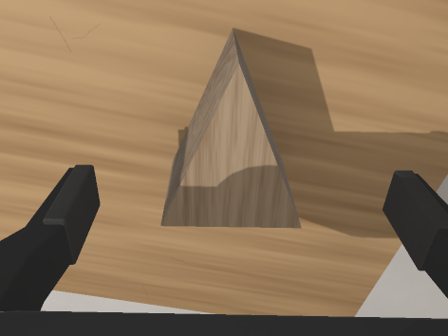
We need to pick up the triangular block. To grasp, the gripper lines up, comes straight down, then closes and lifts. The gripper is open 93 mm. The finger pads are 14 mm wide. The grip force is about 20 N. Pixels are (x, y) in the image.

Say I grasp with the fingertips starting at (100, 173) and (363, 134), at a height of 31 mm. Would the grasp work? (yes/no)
yes
